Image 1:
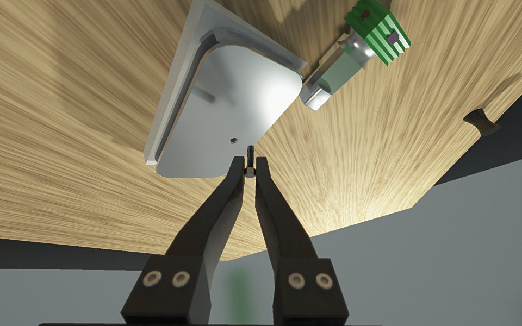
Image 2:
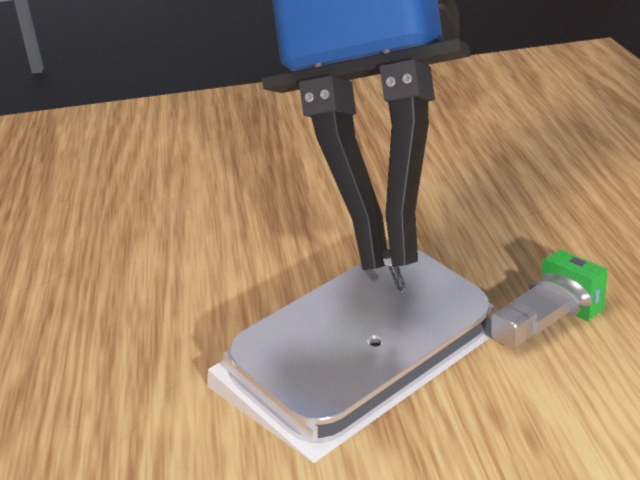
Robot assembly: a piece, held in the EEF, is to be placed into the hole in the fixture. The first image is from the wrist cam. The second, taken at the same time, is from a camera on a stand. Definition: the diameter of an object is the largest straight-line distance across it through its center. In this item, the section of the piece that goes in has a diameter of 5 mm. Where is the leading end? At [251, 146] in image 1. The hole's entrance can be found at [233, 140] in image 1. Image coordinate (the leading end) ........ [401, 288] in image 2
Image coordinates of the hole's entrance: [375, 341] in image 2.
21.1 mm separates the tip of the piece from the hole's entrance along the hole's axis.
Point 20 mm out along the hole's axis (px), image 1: [240, 160]
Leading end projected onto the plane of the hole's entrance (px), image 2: [398, 320]

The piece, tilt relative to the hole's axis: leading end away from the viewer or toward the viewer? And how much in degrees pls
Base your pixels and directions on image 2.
0.8° toward
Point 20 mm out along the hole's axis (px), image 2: [378, 311]
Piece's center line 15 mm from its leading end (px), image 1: [250, 165]

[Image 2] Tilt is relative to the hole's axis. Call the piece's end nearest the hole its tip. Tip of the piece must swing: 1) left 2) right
1

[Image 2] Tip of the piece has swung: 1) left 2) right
2

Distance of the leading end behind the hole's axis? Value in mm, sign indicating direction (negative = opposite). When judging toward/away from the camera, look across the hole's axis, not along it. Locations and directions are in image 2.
17.3

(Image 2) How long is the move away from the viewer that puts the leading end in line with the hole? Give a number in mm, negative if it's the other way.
-17.3

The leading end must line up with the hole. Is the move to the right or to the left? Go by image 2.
Left
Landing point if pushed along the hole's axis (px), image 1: [242, 124]
